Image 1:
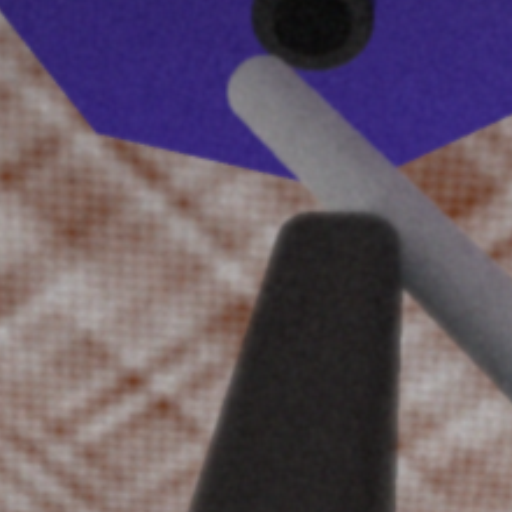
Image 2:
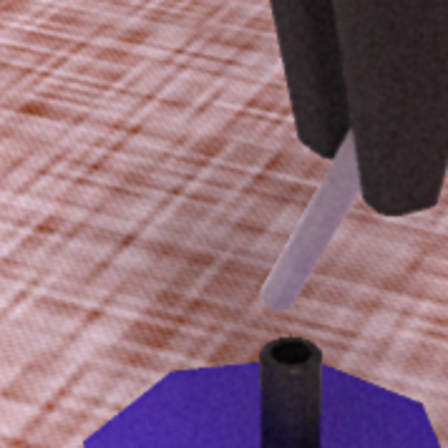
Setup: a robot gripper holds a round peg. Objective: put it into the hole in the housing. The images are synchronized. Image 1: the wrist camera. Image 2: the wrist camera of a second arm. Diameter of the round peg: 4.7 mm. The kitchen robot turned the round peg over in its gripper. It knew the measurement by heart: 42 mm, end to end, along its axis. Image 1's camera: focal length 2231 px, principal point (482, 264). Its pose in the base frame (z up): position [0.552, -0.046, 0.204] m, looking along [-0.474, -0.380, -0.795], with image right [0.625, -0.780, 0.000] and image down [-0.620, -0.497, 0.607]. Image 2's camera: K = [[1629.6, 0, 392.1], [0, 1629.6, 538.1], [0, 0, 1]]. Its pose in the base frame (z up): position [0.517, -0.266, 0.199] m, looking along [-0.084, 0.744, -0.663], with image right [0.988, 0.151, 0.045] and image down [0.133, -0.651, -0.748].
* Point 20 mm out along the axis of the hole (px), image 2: (291, 223)
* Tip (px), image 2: (276, 296)
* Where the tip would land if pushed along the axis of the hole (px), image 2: (276, 342)
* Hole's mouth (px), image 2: (291, 352)
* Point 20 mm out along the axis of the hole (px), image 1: (292, 190)
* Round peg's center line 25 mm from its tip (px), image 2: (344, 179)
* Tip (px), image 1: (259, 86)
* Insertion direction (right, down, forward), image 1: [0.00, -0.61, 0.79]
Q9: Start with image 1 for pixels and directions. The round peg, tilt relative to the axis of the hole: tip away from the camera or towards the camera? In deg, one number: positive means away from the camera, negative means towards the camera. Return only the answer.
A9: 13.7
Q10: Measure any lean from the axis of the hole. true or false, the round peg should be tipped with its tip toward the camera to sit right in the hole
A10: true
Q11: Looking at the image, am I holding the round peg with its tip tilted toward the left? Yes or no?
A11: Yes
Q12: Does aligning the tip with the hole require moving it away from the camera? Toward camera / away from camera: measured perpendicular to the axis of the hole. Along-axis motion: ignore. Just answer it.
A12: No
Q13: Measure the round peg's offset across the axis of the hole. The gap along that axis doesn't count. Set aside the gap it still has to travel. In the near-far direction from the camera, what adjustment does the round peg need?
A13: Move it nearer the camera.
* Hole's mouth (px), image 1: (312, 22)
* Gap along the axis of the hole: 7 mm
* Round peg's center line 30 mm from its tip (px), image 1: (451, 278)
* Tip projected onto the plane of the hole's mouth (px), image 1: (267, 29)
